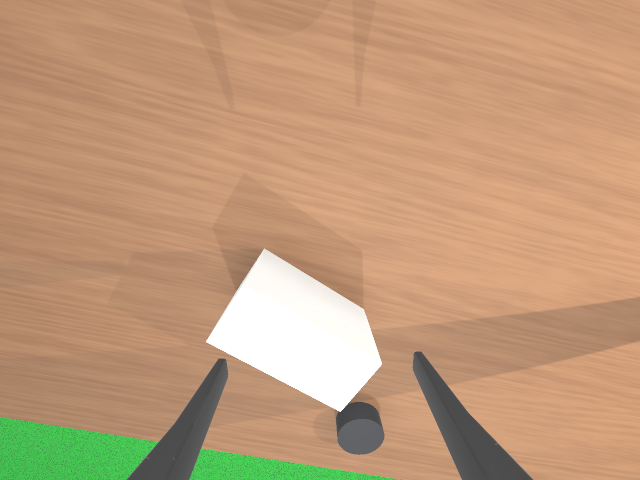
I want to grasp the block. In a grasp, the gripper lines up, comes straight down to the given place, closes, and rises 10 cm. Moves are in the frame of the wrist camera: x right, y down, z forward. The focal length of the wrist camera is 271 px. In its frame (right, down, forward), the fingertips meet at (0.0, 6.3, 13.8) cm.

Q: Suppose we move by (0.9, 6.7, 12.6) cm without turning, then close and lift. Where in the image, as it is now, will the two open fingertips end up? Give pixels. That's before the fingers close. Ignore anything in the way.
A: (280, 374) and (377, 371)

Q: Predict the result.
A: It slips out as the fingers close.

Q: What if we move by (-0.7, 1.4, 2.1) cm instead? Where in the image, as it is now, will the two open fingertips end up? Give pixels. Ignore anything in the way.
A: (226, 373) and (388, 367)

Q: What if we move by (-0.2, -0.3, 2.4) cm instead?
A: (238, 343) and (396, 337)

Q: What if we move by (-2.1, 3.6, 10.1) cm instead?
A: (242, 354) and (349, 350)
